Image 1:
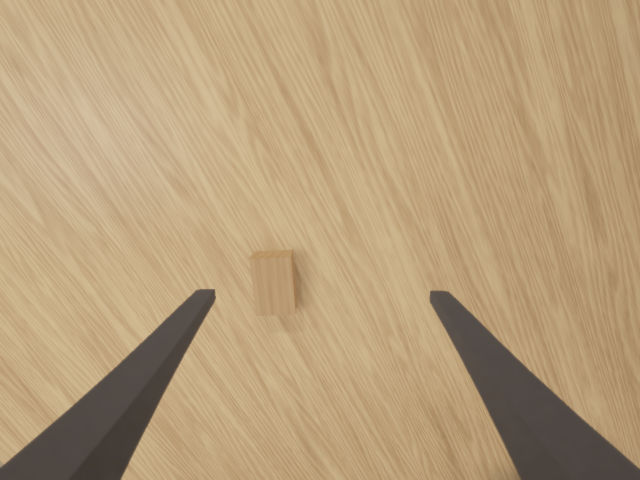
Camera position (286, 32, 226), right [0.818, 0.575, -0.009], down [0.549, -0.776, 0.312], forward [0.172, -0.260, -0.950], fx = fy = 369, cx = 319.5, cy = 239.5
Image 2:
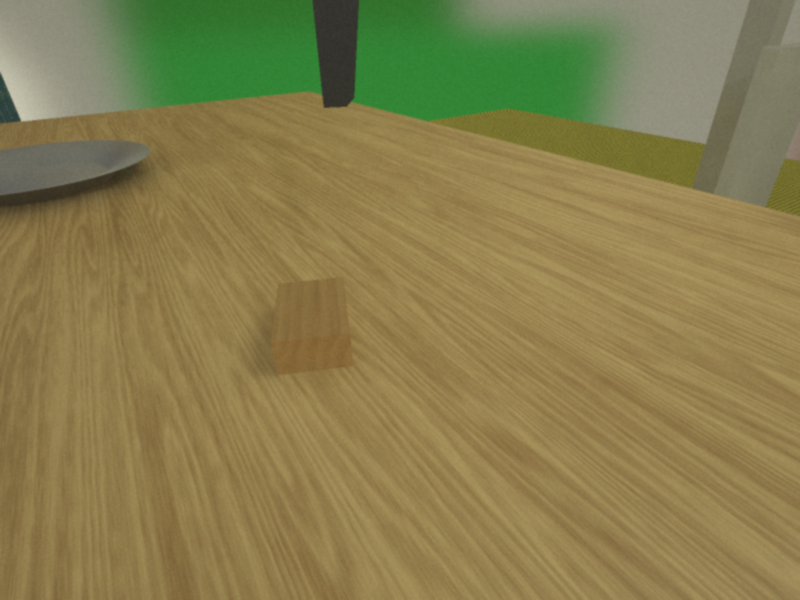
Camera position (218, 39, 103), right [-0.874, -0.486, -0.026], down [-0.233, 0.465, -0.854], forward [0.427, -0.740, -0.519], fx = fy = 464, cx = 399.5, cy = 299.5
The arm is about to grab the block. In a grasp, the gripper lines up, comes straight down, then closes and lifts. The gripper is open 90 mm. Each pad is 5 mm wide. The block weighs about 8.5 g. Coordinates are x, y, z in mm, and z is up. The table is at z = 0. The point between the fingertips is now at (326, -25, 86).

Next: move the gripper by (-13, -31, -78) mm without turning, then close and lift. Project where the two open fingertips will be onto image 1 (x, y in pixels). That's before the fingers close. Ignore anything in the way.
(207, 263) and (348, 264)

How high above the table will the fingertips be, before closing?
8 mm

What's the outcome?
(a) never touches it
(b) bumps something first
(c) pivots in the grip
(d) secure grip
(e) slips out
d

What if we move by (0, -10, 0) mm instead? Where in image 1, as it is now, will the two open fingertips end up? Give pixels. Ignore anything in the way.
(203, 311) and (413, 313)

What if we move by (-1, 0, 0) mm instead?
(213, 292) and (428, 294)

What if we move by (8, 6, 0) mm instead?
(239, 292) and (454, 294)

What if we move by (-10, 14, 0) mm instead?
(210, 254) and (432, 255)
